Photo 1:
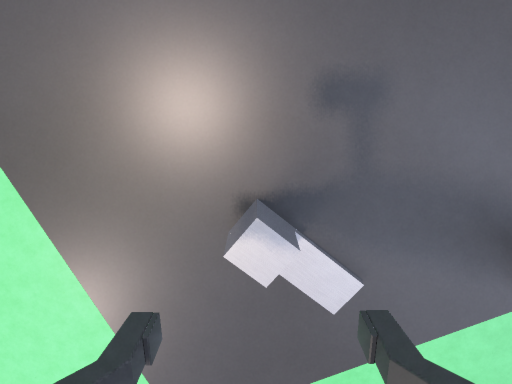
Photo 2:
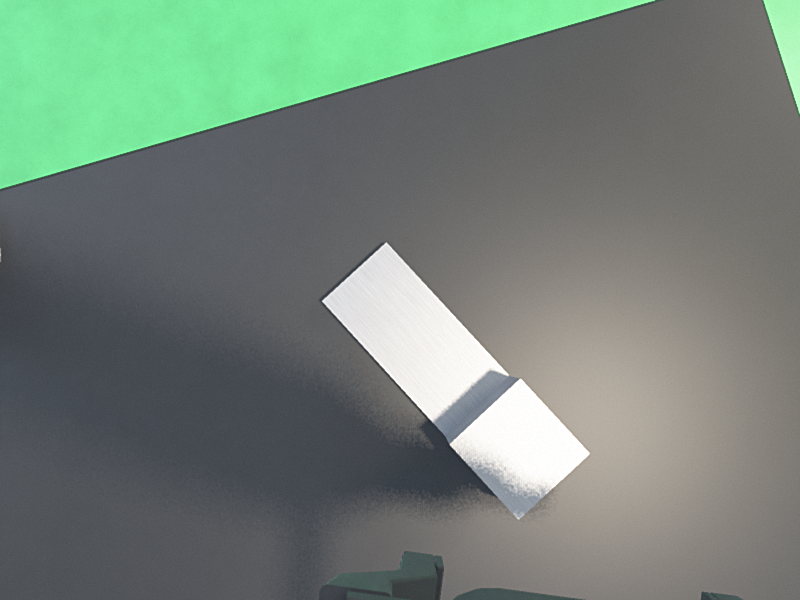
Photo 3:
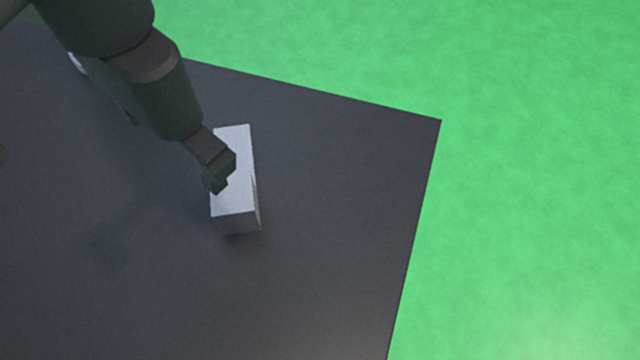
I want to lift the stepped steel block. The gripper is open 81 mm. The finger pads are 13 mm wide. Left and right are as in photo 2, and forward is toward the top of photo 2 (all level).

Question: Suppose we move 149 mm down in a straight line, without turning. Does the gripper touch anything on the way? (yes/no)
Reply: no
